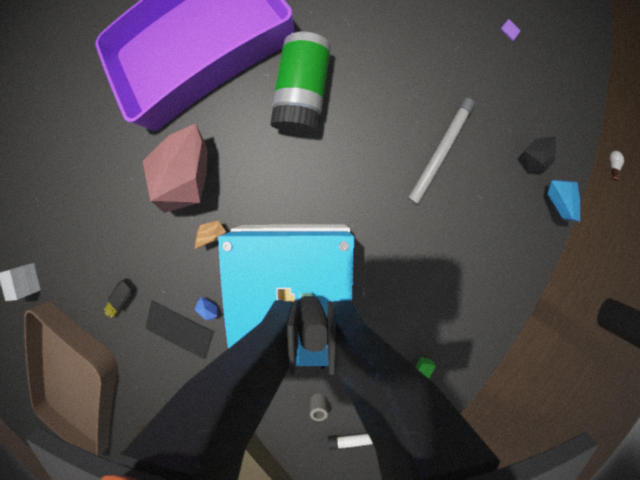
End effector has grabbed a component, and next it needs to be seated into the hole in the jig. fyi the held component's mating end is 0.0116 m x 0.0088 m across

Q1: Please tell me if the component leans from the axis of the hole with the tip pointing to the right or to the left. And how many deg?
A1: Left, 8°
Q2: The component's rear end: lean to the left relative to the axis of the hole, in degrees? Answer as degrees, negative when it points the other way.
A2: -8
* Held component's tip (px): (305, 302)
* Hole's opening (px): (283, 298)
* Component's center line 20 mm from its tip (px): (309, 315)
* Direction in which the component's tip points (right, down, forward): [-0.13, -0.17, 0.98]
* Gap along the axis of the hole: 4.8 mm
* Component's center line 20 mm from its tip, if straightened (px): (304, 315)
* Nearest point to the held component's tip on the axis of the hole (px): (283, 301)
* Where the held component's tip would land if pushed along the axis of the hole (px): (305, 299)
